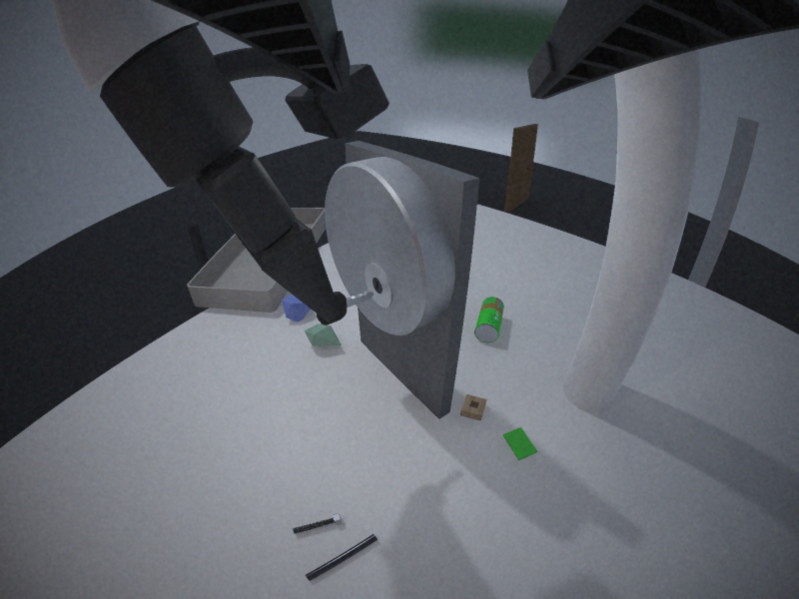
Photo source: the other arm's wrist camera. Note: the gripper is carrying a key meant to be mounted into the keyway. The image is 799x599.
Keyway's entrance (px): (377, 285)
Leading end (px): (372, 292)
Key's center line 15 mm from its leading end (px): (353, 300)
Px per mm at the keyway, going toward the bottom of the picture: 1.5
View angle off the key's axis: 62°
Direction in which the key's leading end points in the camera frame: [0.79, -0.32, 0.52]
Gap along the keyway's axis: 5 mm
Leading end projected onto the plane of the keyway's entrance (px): (378, 290)
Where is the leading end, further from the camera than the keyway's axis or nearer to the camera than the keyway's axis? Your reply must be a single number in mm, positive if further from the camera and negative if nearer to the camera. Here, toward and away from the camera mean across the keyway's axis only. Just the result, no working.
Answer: 2
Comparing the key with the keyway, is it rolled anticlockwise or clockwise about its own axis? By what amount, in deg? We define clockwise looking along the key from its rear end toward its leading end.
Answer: Can't tell exactly from this view: probably between 42° clockwise and 11° anticlockwise. I'd look again from closer, or from another side.
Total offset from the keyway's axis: 4 mm
